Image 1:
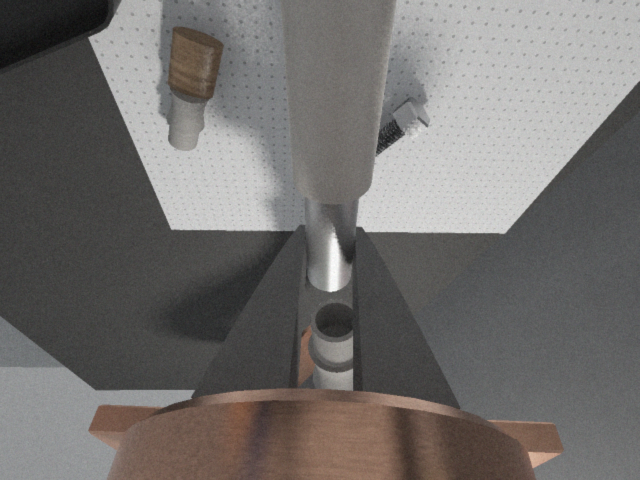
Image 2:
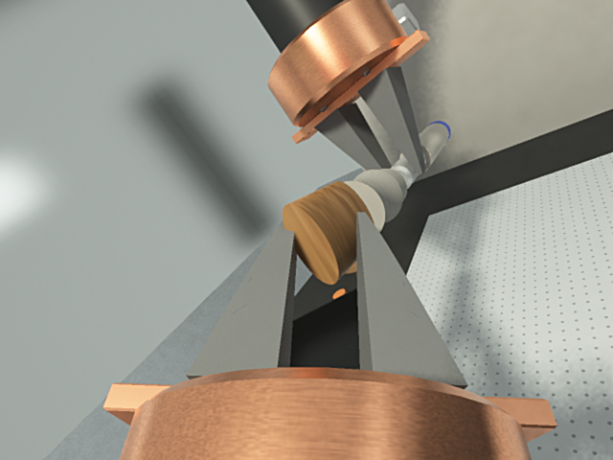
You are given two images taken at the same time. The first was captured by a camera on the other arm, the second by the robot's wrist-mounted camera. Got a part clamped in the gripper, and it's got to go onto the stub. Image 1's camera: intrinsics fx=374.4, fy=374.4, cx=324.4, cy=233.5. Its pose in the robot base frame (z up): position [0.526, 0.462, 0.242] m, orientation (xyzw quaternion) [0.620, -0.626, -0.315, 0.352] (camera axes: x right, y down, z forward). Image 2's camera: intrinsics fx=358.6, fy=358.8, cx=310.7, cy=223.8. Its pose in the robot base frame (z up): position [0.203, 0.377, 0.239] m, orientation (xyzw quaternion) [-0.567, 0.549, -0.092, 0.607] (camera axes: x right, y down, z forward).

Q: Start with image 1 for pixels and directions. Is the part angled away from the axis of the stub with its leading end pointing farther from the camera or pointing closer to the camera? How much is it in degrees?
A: 6 deg farther
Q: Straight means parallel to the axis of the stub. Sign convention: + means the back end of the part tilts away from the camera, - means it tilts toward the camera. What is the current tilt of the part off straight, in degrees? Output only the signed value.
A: -6
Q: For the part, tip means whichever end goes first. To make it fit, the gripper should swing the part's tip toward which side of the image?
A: Right
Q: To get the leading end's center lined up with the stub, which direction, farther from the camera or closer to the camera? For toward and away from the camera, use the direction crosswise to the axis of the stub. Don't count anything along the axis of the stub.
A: Farther
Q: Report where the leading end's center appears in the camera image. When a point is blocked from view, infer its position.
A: [335, 319]
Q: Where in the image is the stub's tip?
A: [329, 275]
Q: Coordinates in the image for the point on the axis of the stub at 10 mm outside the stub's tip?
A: [328, 290]
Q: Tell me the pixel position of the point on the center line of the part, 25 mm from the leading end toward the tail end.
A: [337, 350]
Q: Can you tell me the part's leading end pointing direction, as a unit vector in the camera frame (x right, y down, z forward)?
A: [-0.05, -0.73, -0.68]
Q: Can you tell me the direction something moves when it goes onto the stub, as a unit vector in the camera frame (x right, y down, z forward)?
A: [0.01, -0.66, -0.75]
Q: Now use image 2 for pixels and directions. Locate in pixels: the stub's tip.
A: [397, 179]
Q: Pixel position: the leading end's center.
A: [386, 188]
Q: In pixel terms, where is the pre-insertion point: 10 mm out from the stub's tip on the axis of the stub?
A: [393, 185]
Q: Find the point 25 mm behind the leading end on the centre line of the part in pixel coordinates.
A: [371, 199]
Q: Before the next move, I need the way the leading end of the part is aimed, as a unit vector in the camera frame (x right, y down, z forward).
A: [0.46, -0.29, 0.84]
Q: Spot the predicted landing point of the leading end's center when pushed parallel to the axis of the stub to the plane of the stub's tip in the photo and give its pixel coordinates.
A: [400, 173]
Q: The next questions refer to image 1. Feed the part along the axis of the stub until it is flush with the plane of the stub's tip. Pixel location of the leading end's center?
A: [337, 282]
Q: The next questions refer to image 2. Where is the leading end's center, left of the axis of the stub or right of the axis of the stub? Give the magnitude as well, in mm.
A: 1 mm right
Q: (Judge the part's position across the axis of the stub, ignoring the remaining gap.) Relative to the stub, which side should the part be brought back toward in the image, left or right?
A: Left
